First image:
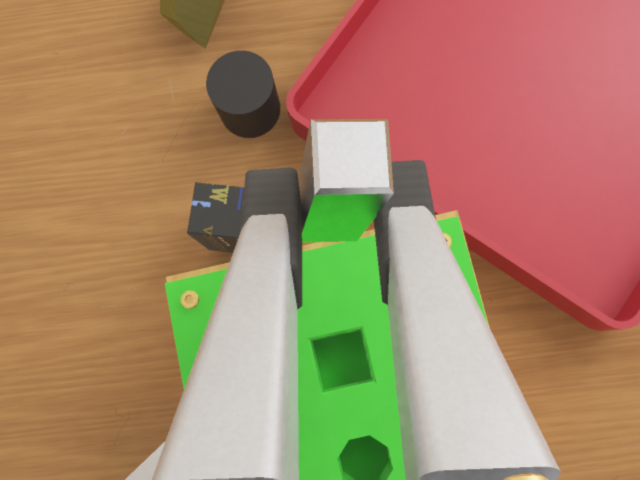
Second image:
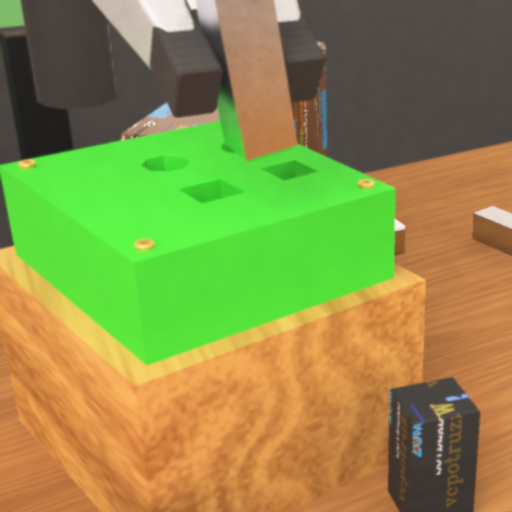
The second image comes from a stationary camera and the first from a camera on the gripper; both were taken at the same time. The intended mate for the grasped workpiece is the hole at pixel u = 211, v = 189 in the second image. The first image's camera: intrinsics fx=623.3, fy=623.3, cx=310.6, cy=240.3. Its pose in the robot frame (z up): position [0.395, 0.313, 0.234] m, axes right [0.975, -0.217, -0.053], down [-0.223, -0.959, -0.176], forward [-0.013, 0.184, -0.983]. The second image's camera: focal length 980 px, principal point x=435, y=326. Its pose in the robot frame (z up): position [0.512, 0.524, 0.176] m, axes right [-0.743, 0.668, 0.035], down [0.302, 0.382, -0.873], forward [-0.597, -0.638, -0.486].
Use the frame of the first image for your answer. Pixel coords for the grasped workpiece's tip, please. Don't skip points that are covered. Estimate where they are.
x=326, y=214

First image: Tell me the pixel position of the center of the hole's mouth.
x=341, y=360

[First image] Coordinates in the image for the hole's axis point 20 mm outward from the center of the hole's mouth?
x=341, y=361

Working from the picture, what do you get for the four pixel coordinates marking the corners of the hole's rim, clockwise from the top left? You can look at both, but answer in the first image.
x=309, y=339, x=361, y=328, x=373, y=381, x=321, y=392

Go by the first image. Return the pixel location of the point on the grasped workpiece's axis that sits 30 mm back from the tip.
x=345, y=170

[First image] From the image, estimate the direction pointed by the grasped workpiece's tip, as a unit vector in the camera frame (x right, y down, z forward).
[-0.09, 0.21, 0.97]

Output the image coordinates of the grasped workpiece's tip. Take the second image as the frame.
x=261, y=147

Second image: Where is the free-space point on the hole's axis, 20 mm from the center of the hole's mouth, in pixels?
x=205, y=113

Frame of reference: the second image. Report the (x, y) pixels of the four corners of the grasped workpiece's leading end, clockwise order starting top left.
x=230, y=146, x=273, y=133, x=293, y=148, x=248, y=162

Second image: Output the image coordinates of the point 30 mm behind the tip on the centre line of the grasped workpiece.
x=236, y=13

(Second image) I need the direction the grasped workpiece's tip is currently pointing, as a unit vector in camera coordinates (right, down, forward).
[0.07, 0.82, 0.57]

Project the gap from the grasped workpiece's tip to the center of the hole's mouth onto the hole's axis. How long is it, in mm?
20.4 mm

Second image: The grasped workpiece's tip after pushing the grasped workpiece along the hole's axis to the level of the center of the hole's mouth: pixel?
x=265, y=231

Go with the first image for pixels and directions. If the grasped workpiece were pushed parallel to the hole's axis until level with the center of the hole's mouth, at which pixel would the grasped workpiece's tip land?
x=328, y=232

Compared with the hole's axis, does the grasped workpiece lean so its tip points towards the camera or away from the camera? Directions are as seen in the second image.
Away

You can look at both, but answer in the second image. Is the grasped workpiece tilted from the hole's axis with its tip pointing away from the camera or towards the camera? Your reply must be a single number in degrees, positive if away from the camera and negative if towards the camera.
4

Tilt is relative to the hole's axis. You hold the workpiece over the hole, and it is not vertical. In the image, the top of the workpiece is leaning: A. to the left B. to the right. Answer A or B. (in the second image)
A

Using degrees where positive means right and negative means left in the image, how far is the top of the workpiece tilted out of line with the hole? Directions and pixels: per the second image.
-7°

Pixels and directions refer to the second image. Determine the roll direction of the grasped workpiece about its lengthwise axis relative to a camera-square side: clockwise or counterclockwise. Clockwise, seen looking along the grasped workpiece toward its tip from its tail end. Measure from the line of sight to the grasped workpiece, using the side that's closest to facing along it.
Counterclockwise

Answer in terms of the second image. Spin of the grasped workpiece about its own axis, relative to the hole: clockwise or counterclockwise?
Clockwise

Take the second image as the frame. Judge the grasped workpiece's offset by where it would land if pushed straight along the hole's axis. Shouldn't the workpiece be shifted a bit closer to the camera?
No

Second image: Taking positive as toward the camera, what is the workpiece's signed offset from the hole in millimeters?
+28.5 mm

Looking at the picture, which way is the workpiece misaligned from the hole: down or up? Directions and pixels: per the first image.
Up
